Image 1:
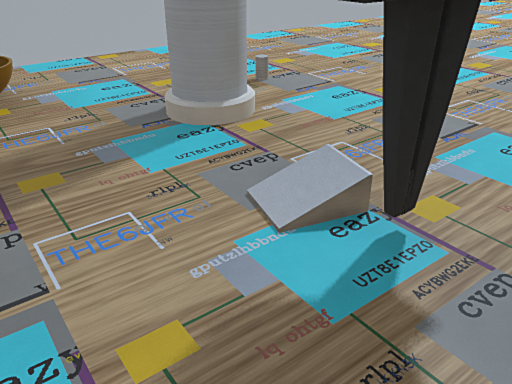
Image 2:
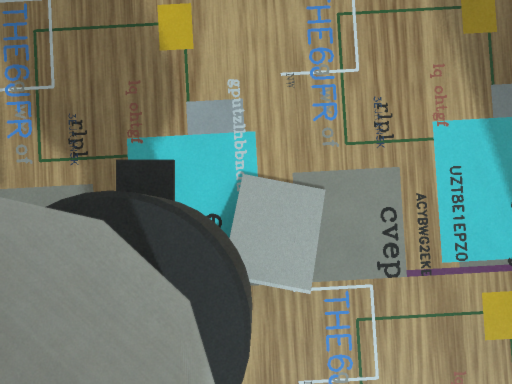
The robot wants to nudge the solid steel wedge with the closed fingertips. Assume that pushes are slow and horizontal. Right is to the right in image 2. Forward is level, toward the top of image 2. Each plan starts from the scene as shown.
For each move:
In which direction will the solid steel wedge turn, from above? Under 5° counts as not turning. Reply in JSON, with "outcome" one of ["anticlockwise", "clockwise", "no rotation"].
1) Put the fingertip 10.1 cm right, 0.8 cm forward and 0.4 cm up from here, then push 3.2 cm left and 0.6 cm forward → {"outcome": "no rotation"}
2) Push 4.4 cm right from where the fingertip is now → {"outcome": "anticlockwise"}
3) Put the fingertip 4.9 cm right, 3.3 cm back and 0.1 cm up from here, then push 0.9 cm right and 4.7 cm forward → {"outcome": "anticlockwise"}
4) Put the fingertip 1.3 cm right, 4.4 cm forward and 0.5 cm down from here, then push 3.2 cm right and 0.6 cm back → {"outcome": "clockwise"}
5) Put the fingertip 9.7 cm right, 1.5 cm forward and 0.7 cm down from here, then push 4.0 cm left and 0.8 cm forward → {"outcome": "anticlockwise"}
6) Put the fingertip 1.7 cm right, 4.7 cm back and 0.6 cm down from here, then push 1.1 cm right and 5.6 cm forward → {"outcome": "clockwise"}
